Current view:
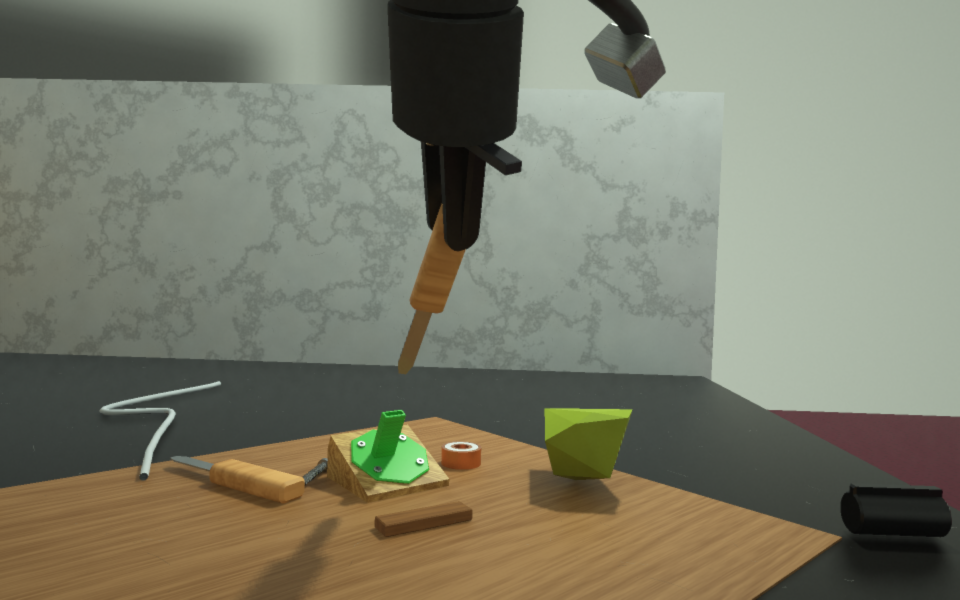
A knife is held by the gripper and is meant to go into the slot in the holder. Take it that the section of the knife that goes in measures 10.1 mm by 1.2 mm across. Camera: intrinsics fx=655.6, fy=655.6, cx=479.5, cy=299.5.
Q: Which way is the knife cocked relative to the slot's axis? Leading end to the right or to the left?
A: Left
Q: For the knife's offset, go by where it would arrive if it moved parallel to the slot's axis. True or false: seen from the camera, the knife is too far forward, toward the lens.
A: False
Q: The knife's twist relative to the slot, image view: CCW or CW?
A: CW
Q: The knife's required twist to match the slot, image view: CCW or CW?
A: CCW
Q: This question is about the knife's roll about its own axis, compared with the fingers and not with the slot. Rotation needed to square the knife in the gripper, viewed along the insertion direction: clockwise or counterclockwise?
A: Counterclockwise
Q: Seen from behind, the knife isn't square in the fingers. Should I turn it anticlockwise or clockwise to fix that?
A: anticlockwise
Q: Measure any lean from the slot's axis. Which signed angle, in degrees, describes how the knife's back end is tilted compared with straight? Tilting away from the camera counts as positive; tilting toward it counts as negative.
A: -6°
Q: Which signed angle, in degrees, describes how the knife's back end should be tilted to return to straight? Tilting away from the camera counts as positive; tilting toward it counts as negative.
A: +6°
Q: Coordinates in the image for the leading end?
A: (402, 373)
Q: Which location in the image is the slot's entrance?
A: (394, 413)
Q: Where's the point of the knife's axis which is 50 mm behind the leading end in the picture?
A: (424, 310)
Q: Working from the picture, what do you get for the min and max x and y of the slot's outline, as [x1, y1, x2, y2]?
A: [384, 410, 403, 416]
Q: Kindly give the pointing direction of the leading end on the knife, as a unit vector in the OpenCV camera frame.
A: [-0.33, 0.82, 0.47]
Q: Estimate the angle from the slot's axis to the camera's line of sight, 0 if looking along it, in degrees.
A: 57°
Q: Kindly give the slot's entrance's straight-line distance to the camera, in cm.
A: 44.0 cm
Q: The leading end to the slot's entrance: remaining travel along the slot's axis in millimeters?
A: 29 mm
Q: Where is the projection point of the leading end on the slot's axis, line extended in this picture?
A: (404, 376)
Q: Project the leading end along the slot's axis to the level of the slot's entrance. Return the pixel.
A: (391, 410)
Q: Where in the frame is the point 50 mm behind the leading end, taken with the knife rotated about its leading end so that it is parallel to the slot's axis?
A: (421, 304)
